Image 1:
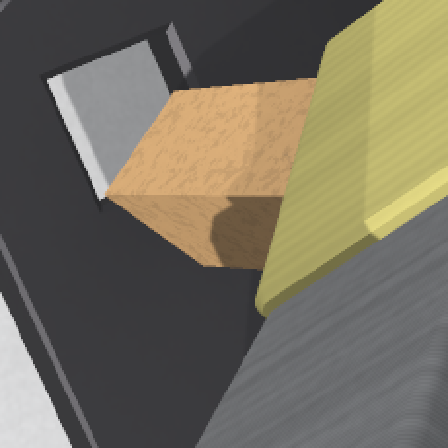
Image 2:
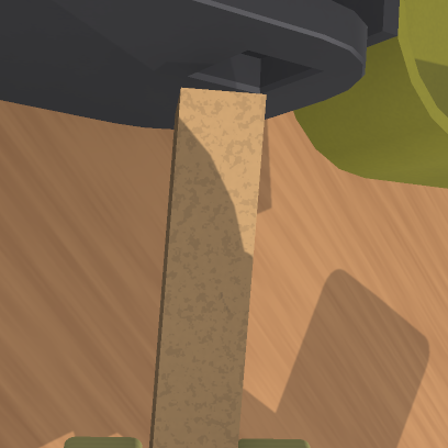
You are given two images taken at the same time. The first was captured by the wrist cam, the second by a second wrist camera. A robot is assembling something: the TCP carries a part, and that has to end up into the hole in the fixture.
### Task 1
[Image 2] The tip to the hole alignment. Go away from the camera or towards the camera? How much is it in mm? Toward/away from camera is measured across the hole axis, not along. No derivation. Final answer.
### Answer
away, 4.2 mm
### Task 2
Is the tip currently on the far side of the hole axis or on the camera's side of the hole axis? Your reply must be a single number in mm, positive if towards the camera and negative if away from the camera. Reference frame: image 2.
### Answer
+4.2
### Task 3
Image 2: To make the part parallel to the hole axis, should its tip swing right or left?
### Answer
left
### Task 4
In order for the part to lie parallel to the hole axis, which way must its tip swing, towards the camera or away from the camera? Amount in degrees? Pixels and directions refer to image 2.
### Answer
towards, 2 degrees
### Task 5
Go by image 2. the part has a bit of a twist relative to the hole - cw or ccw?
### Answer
ccw
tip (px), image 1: (189, 178)
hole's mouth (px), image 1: (137, 116)
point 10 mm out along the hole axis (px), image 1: (187, 107)
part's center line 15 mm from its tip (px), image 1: (273, 177)
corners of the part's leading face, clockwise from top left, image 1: (175, 90), (267, 163), (202, 265), (104, 194)
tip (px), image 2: (218, 104)
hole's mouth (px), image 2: (254, 73)
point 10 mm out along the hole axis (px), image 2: (251, 145)
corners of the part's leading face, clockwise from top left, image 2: (181, 87), (266, 94), (253, 120), (175, 114)
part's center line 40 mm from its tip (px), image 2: (195, 393)
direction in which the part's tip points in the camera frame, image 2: [0.08, -1.00, -0.02]
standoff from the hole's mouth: 5.6 mm
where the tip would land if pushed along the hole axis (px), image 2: (220, 63)
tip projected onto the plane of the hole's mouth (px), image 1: (161, 181)
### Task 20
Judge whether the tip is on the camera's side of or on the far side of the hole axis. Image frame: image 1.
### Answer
far side
